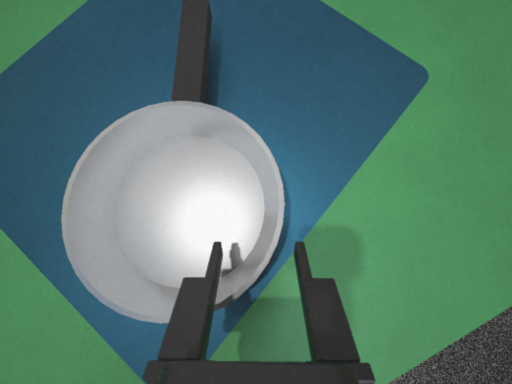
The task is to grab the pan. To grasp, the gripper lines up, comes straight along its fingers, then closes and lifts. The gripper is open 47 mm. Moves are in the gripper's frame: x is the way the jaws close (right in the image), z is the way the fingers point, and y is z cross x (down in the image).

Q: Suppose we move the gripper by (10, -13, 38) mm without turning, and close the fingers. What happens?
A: It swings in the fingers, since they grip too far from its center of mass.

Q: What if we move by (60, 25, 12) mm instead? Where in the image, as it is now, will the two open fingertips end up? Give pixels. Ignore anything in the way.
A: (306, 257) and (367, 257)

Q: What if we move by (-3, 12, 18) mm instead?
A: (224, 238) and (286, 239)

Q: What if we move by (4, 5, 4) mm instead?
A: (230, 247) and (298, 247)

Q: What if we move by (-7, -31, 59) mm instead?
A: (220, 163) and (278, 164)

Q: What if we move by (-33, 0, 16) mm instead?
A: (180, 229) and (244, 230)

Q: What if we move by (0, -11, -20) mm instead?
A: (216, 261) and (300, 261)

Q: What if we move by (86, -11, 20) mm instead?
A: (346, 214) and (413, 215)
